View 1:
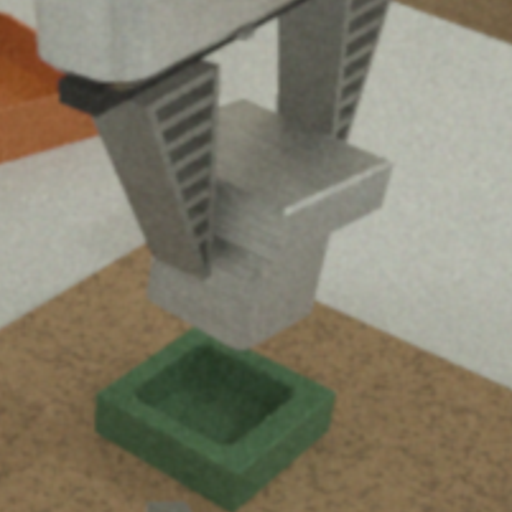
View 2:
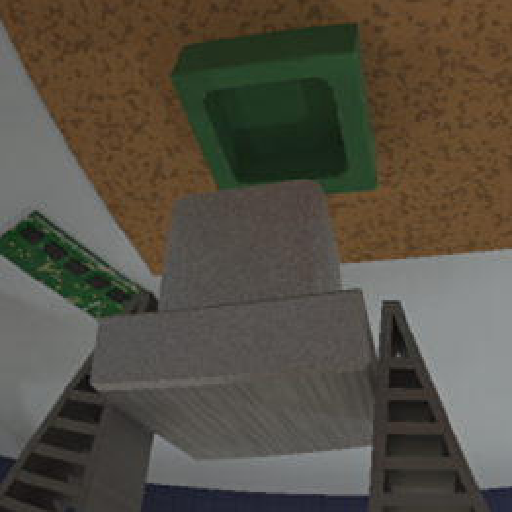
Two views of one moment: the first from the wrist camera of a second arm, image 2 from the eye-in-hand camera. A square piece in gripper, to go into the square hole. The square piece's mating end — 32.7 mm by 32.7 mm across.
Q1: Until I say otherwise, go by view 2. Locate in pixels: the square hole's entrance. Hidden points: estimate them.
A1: (277, 136)
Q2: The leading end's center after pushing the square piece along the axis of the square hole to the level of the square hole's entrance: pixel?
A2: (275, 142)
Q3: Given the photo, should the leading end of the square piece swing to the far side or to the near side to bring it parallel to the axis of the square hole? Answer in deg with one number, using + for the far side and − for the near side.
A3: 0
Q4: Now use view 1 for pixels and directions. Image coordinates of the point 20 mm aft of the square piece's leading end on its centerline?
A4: (243, 234)
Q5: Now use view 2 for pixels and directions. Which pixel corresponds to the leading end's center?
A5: (260, 236)
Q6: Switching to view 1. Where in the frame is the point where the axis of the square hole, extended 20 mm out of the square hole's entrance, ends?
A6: (220, 331)
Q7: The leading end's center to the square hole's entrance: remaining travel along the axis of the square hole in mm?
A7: 30.7 mm
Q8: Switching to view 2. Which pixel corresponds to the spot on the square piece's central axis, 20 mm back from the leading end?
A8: (259, 315)
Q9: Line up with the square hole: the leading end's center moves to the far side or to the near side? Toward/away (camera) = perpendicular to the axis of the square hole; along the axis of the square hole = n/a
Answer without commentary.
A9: near side
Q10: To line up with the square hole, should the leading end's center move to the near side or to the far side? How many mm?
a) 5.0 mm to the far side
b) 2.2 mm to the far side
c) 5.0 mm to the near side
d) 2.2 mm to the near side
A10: d
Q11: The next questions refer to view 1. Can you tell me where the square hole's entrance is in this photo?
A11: (213, 391)
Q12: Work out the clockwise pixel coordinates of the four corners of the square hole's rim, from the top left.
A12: (127, 392), (201, 340), (299, 390), (227, 448)
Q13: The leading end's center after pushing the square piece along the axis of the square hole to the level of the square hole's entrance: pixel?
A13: (218, 395)
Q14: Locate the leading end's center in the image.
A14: (229, 302)
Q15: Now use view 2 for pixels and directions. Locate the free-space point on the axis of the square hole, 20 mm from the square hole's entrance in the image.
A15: (267, 194)
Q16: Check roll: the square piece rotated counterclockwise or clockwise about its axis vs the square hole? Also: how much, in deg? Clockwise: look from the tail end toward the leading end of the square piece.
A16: 2 degrees clockwise
